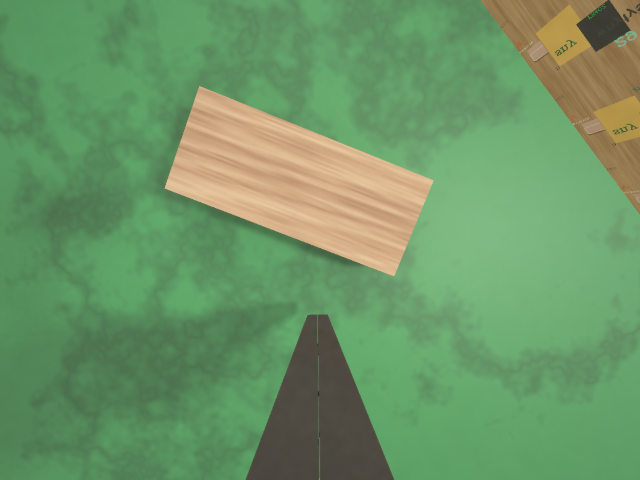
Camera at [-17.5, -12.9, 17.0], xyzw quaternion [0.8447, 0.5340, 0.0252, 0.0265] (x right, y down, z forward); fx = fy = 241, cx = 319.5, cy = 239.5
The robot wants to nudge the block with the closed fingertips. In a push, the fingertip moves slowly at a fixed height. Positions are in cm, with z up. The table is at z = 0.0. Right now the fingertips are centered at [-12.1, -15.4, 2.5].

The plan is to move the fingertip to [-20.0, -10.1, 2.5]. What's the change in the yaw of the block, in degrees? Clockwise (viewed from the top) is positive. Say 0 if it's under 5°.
-37

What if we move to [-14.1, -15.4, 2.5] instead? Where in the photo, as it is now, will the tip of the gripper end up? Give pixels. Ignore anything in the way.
[303, 289]

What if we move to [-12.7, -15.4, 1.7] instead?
[313, 306]

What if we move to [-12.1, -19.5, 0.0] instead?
[265, 329]
